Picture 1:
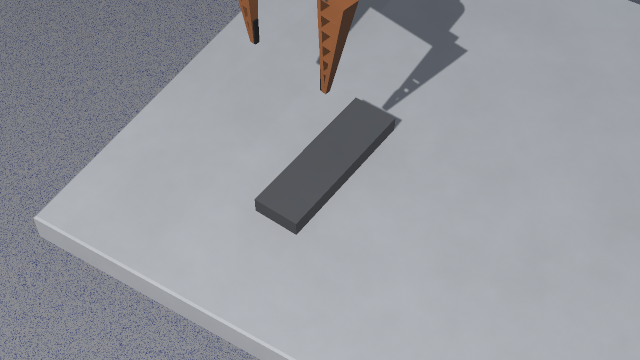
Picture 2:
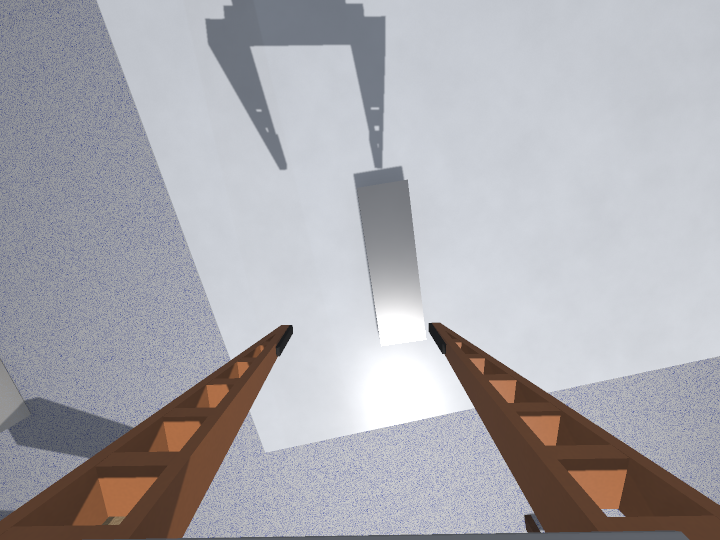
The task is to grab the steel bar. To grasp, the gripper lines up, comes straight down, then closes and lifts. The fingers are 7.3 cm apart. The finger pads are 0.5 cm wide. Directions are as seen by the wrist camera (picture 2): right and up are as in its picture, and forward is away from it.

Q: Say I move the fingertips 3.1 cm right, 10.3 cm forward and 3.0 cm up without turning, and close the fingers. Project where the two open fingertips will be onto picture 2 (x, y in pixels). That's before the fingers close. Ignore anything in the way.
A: [354, 272] and [432, 271]

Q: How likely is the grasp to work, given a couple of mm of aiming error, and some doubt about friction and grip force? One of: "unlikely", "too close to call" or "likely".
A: likely
